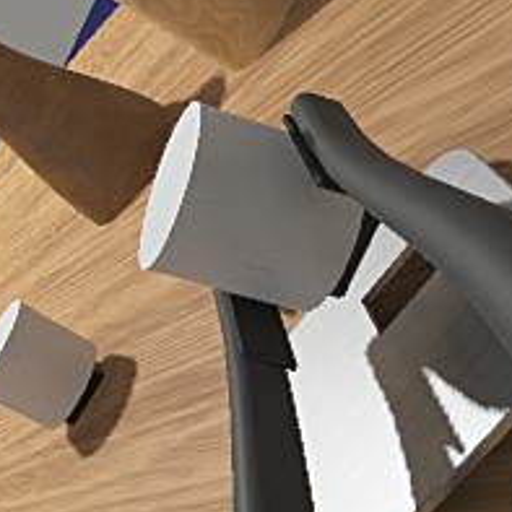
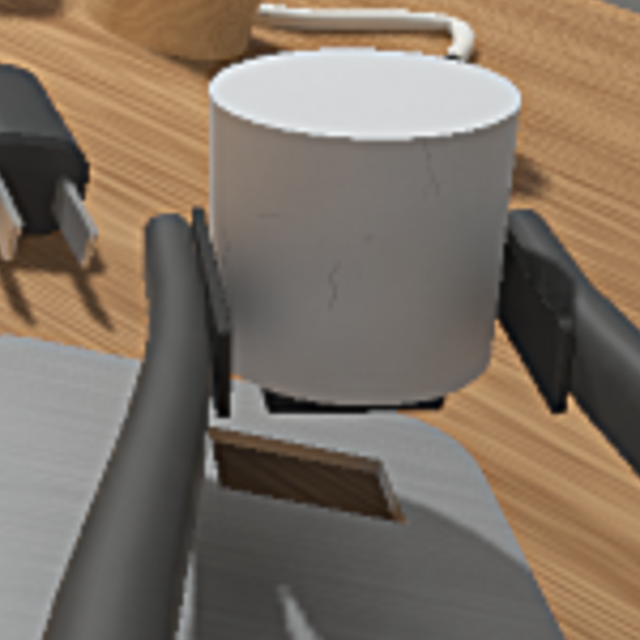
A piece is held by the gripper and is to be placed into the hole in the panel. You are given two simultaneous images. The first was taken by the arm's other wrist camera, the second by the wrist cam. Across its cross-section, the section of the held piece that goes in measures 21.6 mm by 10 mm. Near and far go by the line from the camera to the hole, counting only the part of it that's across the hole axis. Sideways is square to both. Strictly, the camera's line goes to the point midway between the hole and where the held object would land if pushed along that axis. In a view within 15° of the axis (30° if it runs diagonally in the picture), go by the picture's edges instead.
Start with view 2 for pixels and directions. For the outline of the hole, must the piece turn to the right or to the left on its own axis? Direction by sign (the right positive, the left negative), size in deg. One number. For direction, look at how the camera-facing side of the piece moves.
1
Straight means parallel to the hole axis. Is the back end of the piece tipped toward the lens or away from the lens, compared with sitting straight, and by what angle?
Toward the lens, 6°
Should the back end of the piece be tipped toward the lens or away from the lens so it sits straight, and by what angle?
Away from the lens, 6°
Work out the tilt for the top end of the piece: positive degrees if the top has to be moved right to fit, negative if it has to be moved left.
+14°
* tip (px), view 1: (358, 241)
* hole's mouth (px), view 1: (406, 274)
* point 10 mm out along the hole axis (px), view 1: (367, 251)
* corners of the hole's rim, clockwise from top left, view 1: (432, 214), (458, 246), (379, 336), (360, 300)
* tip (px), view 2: (346, 390)
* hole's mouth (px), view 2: (304, 473)
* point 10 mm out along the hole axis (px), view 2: (327, 408)
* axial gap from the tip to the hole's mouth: 13.8 mm
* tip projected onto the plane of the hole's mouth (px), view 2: (313, 480)
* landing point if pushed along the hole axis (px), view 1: (411, 274)
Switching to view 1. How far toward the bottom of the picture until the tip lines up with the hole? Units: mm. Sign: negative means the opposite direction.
0.6
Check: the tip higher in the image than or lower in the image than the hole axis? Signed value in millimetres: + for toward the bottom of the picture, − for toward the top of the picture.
-0.6
